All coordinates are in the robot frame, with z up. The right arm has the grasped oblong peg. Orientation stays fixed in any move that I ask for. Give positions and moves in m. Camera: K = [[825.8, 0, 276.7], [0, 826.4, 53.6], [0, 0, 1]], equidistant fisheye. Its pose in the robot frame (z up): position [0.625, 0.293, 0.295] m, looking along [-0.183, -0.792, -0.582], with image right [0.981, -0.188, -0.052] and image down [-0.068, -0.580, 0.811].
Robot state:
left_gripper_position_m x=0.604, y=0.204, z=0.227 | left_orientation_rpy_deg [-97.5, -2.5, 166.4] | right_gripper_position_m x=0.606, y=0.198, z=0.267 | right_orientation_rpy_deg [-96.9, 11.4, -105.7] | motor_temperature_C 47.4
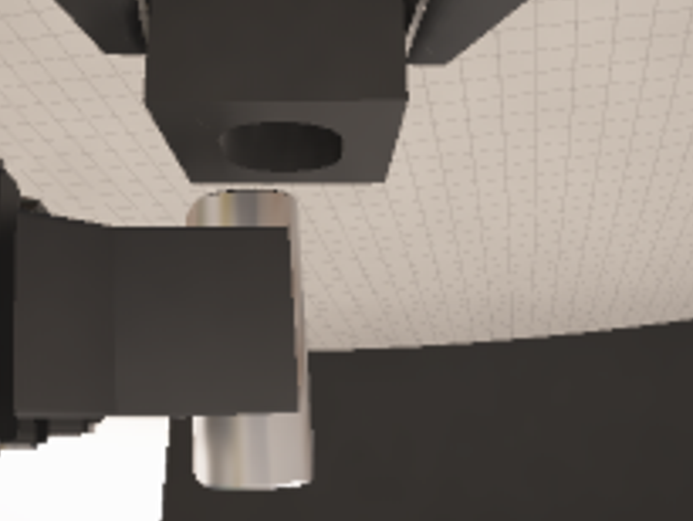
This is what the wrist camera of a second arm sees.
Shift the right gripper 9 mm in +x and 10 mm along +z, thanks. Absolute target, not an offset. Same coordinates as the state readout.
x=0.615, y=0.198, z=0.277
